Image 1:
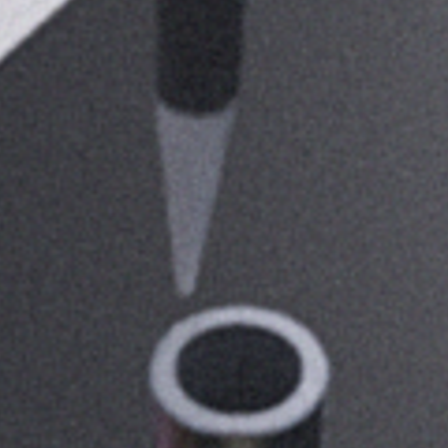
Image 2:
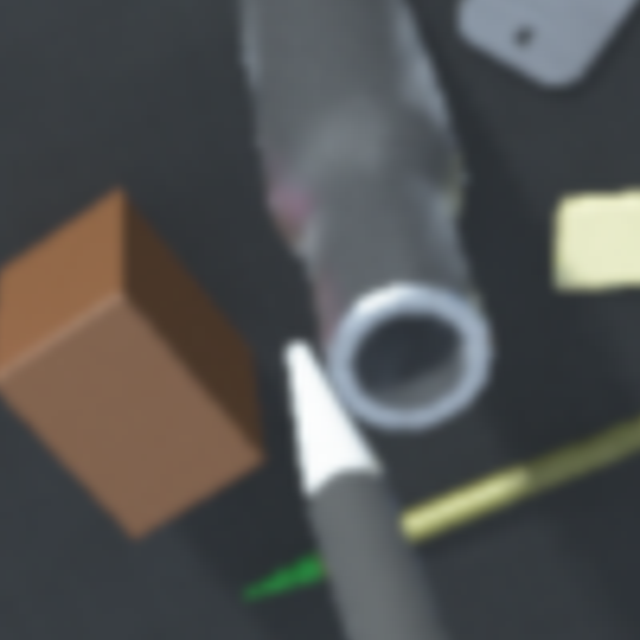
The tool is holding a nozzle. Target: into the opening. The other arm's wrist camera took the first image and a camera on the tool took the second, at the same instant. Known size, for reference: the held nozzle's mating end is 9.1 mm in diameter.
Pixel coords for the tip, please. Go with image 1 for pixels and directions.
(184, 289)
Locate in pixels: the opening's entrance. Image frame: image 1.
(238, 368)
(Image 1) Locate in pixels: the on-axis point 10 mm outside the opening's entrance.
(239, 307)
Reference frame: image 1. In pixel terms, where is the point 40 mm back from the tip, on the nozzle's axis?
(199, 40)
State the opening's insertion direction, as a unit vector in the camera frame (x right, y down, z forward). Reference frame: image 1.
[0.04, 0.65, 0.76]
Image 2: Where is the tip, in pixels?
(298, 350)
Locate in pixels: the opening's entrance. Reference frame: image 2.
(409, 361)
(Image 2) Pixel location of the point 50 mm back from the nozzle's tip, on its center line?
(380, 586)
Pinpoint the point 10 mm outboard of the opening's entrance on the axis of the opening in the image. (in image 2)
(420, 402)
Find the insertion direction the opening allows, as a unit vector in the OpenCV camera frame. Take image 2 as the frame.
[0.01, -0.59, 0.81]
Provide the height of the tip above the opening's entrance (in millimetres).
0.2 mm
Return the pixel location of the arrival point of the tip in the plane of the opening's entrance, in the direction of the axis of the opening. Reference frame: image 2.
(298, 349)
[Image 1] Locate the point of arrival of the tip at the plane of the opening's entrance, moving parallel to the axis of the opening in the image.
(184, 290)
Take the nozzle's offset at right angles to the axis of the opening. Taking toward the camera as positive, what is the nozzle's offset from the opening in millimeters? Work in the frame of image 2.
5.4 mm
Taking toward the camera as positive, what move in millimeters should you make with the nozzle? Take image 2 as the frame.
-5.4 mm
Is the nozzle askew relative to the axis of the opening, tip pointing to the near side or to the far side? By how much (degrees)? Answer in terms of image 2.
Near side, 1°
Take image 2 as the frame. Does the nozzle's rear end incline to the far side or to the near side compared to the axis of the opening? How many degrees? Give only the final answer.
Far side, 1°
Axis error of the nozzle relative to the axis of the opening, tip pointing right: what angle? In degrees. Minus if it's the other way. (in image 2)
-5
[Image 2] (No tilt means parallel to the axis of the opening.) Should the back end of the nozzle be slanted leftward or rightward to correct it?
It should be slanted leftward.
